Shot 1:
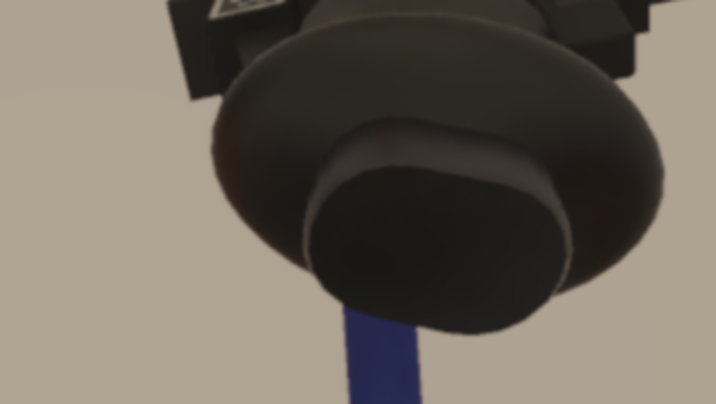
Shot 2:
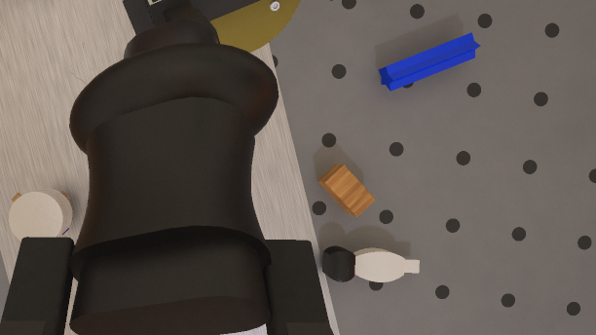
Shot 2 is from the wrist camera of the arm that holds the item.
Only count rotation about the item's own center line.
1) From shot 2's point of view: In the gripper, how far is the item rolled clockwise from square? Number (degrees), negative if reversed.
-23

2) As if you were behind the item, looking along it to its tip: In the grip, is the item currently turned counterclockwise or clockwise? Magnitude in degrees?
Counterclockwise, 23 degrees
